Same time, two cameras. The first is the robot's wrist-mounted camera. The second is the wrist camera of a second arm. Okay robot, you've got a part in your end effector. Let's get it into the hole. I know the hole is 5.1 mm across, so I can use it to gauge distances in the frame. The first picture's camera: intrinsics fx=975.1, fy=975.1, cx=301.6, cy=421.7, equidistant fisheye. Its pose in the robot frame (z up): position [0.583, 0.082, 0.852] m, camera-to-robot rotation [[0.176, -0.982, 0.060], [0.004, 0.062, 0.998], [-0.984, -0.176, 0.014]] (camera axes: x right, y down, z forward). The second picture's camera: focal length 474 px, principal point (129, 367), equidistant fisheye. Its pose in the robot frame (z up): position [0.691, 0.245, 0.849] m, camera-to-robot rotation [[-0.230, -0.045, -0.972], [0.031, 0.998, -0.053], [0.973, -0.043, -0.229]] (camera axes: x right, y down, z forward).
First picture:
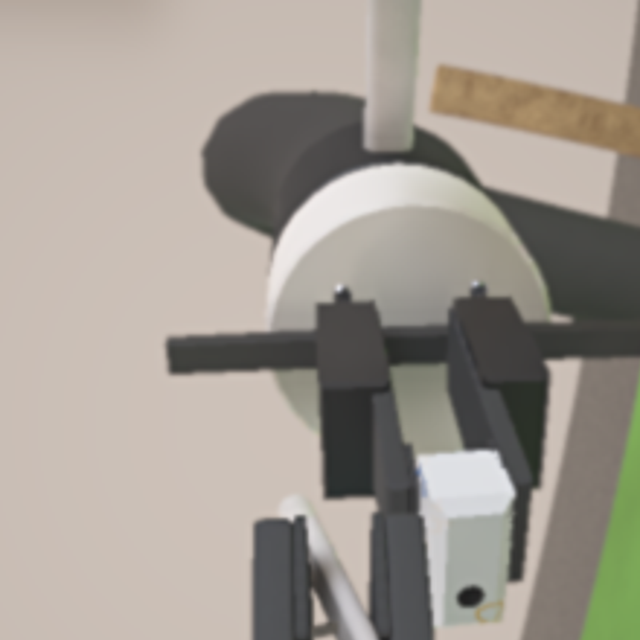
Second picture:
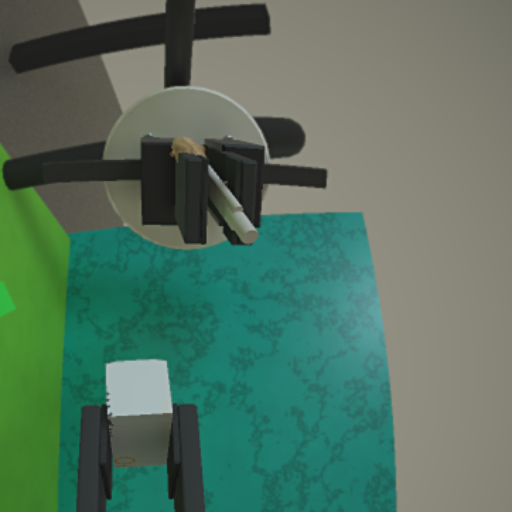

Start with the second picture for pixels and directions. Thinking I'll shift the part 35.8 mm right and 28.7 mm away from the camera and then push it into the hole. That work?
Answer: Not yet. That move goes the wrong way. Tilt the part's tail end 12 degrees right, pivoting on its tip. Shift the part 35.8 mm left and 28.7 mm away from the camera. Then push it straight in.
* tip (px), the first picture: (294, 508)
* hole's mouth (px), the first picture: (470, 597)
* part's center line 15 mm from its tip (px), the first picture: (327, 577)
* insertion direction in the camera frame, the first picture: [-0.06, -0.48, 0.88]
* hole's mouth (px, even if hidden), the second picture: (135, 398)
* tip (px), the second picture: (250, 237)
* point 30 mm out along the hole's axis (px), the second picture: (129, 313)
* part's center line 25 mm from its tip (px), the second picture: (211, 183)
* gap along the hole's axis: 21.6 mm
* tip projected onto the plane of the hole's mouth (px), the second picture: (272, 301)
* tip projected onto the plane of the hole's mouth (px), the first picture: (287, 428)
